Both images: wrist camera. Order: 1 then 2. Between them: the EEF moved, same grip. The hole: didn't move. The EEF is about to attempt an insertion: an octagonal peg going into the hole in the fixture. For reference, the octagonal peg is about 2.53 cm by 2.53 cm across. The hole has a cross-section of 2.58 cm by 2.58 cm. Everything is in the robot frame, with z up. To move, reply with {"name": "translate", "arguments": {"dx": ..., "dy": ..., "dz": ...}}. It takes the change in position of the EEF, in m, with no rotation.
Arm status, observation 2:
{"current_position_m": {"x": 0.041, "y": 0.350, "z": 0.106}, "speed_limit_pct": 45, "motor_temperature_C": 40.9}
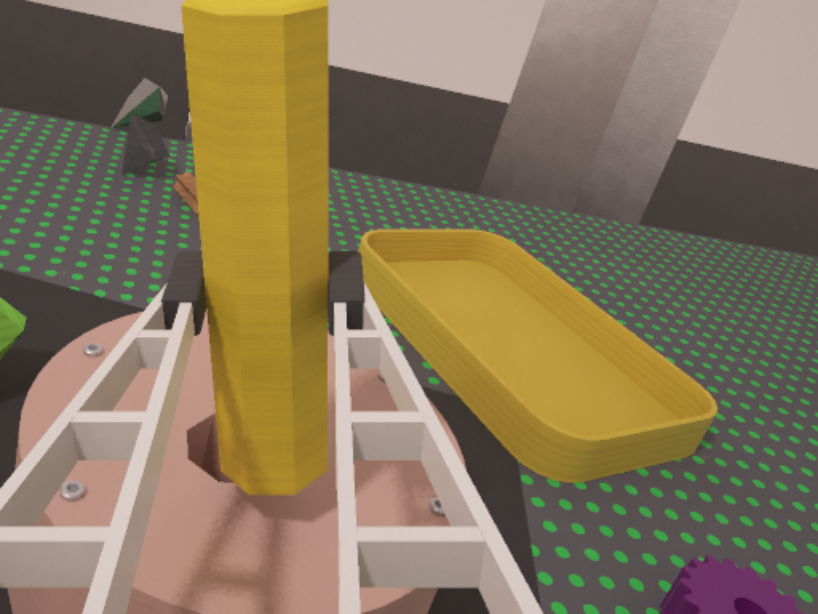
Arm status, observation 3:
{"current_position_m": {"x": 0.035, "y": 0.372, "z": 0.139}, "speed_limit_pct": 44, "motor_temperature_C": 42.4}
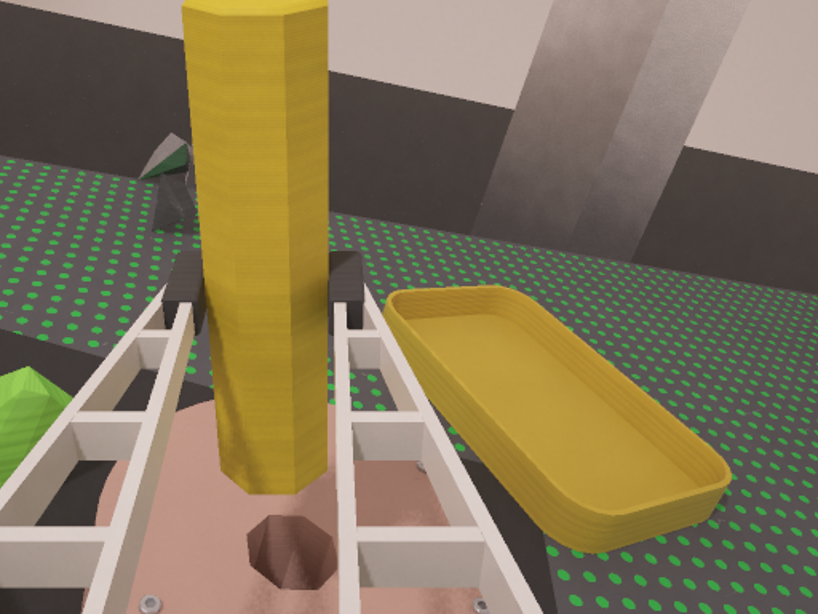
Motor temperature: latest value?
42.4 C

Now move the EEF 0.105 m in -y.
{"name": "translate", "arguments": {"dx": 0.000, "dy": -0.105, "dz": 0.000}}
